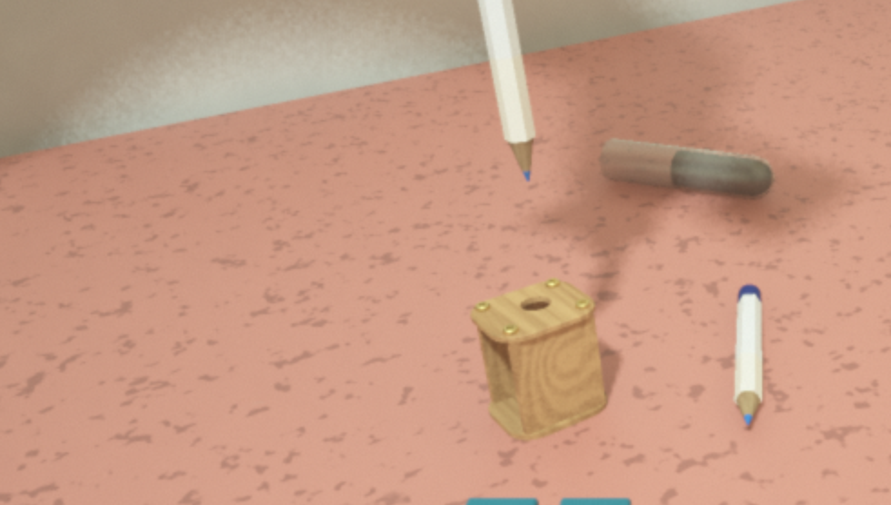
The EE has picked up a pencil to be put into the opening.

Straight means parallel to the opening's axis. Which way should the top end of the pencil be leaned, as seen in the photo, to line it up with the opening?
Right
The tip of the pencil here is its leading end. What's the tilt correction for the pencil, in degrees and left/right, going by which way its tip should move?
2° left
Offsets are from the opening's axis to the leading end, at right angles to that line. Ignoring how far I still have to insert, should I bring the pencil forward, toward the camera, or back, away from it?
I should bring it back.
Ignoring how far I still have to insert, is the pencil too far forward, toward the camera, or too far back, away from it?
It's too far forward.
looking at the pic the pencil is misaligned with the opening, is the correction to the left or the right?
to the left
